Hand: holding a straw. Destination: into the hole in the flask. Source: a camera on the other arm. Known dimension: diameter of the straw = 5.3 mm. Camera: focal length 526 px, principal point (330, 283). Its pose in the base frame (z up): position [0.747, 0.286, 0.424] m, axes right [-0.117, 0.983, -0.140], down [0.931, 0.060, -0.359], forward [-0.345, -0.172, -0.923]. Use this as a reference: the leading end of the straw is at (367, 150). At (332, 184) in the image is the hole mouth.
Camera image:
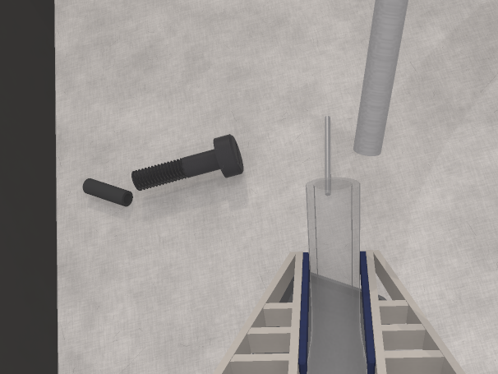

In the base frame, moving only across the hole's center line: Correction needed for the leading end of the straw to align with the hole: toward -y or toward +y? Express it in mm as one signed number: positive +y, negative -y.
-8.0
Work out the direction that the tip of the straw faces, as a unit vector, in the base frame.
[0.57, -0.16, -0.80]
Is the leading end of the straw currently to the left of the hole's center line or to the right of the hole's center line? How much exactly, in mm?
Right, 6.9 mm
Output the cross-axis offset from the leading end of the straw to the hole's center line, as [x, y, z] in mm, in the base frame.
[-5.2, -8.0, -4.7]
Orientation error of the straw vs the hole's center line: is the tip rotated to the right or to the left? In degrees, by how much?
Left, 8°
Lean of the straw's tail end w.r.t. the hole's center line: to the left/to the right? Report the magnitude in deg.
Right, 8°
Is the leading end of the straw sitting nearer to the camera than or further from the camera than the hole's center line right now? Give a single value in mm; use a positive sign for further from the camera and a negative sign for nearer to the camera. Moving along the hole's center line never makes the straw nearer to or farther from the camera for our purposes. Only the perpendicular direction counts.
-8.2
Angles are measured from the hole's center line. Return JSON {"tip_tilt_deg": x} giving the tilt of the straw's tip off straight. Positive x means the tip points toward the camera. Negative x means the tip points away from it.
{"tip_tilt_deg": -8}
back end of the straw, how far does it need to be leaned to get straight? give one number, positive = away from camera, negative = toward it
+8°
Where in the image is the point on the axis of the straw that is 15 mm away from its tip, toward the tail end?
(380, 67)
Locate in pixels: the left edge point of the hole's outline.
(313, 184)
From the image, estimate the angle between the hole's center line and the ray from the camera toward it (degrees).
74°
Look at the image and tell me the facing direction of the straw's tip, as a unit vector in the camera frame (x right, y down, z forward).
[-0.12, 0.81, 0.57]
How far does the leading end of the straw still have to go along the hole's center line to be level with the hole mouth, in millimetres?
8.8 mm
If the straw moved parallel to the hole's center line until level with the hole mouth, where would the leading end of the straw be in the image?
(366, 195)
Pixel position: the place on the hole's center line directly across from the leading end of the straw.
(331, 142)
